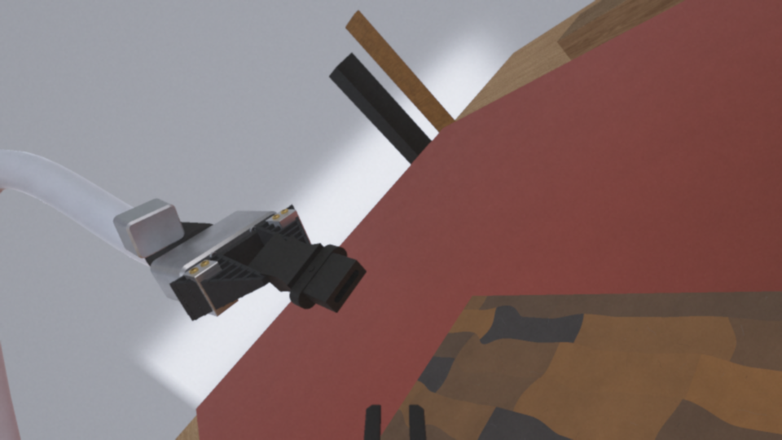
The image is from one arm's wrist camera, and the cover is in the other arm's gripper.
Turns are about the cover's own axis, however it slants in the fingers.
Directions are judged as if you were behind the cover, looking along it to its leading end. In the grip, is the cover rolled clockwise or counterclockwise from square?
clockwise
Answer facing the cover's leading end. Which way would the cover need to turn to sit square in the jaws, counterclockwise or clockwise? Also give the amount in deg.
20.0° clockwise
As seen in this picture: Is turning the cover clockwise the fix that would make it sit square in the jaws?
yes
